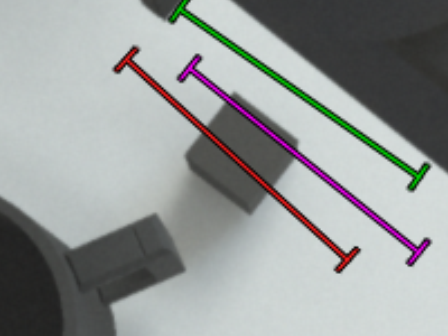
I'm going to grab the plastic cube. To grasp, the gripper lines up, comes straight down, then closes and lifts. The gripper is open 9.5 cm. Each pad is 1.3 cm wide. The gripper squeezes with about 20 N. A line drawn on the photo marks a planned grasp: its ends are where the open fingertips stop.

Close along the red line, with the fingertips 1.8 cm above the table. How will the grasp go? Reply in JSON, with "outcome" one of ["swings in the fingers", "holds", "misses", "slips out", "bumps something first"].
{"outcome": "holds"}
